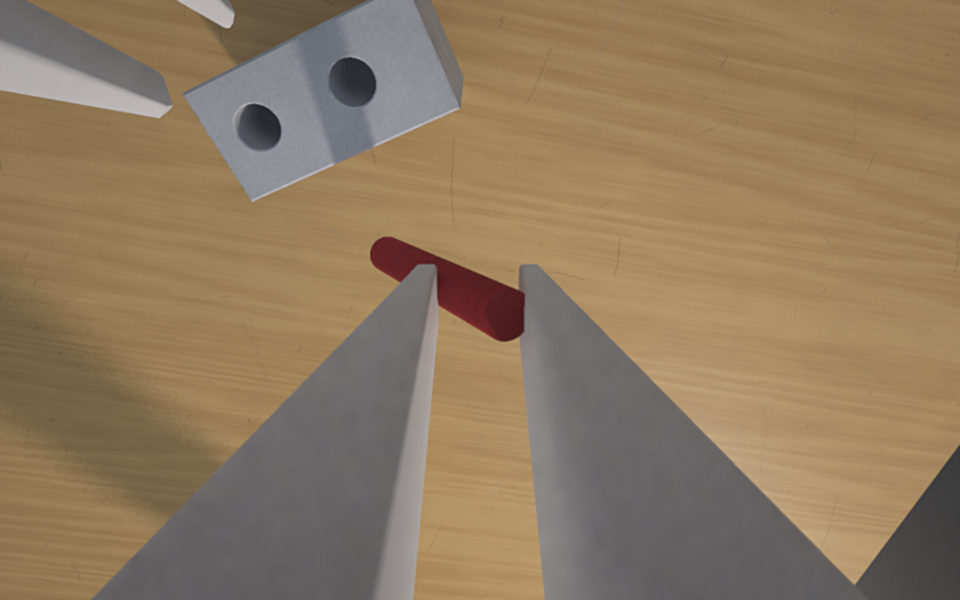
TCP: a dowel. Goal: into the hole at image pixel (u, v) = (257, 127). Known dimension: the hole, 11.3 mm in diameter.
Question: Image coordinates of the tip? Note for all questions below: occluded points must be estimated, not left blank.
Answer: (387, 254)

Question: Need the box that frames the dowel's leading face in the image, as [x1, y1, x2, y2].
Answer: [369, 236, 403, 271]

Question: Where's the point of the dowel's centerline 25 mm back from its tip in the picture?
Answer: (421, 271)

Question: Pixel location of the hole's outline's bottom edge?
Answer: (261, 150)

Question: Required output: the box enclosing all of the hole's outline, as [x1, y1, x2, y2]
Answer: [234, 103, 280, 150]

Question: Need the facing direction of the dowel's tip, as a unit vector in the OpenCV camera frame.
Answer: [-0.45, -0.23, 0.86]

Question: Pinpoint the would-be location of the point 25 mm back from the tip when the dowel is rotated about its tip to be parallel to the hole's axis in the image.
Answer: (373, 298)

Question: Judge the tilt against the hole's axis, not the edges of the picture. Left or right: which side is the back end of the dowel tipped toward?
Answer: Right

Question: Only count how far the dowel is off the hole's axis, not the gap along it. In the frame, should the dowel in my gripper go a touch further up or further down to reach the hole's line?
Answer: up

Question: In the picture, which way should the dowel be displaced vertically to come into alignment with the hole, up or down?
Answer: Up

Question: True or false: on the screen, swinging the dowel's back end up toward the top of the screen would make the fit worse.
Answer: True

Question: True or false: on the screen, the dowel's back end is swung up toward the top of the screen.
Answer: True
